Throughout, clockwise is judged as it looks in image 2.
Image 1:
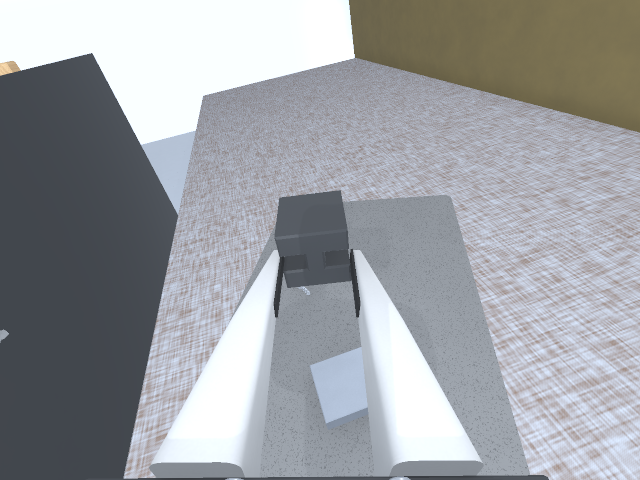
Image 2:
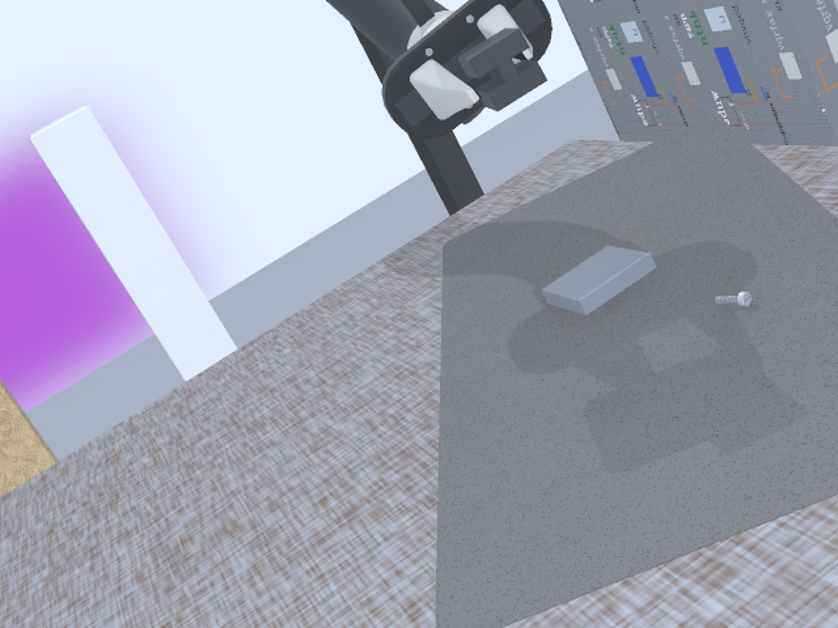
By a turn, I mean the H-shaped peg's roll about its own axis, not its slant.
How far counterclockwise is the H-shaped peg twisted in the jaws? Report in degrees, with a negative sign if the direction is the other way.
-7
